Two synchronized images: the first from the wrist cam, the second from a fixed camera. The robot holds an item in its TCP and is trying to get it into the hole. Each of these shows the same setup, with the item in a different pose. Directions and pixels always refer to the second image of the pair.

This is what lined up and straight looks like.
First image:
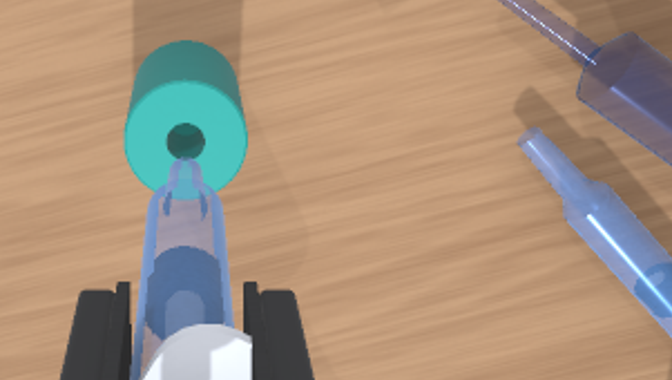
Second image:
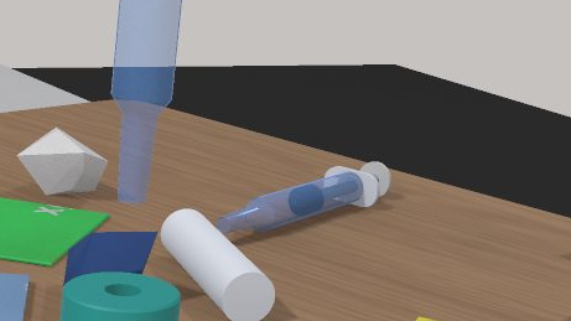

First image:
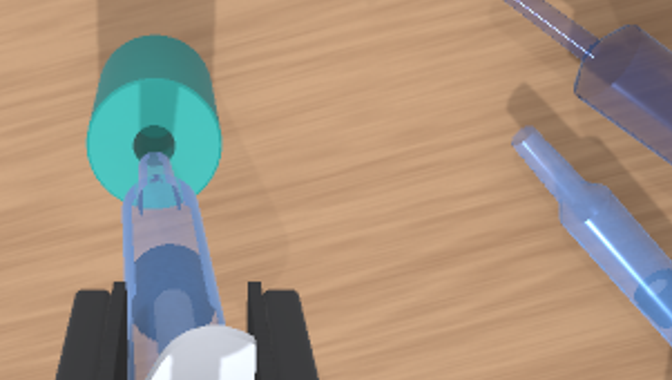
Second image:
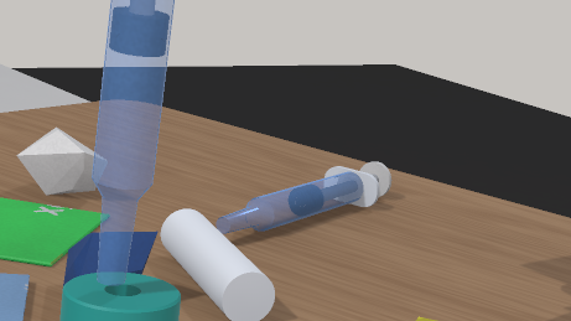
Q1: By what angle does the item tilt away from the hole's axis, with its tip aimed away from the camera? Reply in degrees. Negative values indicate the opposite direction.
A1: +3

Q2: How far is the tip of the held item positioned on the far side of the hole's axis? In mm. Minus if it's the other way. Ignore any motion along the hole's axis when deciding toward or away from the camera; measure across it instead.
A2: -1

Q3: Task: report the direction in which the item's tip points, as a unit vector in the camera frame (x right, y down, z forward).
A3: [-0.17, 0.95, 0.25]

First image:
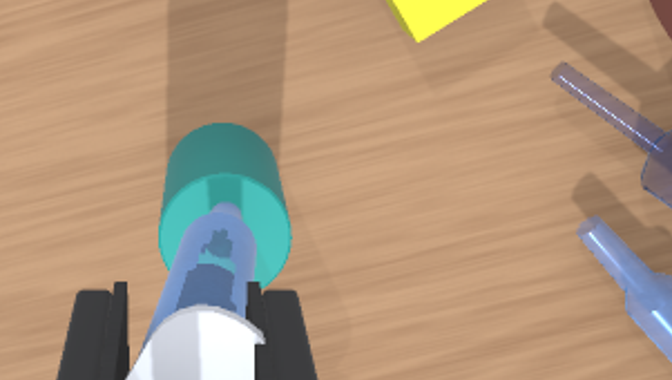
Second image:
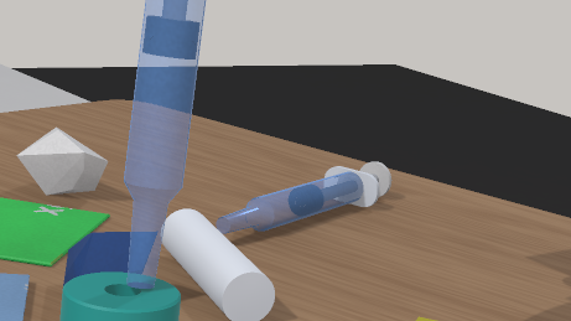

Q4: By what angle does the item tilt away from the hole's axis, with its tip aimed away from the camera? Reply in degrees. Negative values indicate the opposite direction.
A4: -6

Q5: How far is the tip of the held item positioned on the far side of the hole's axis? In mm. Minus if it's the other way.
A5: +2

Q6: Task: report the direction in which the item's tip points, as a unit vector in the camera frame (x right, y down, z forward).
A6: [-0.15, 0.98, 0.11]
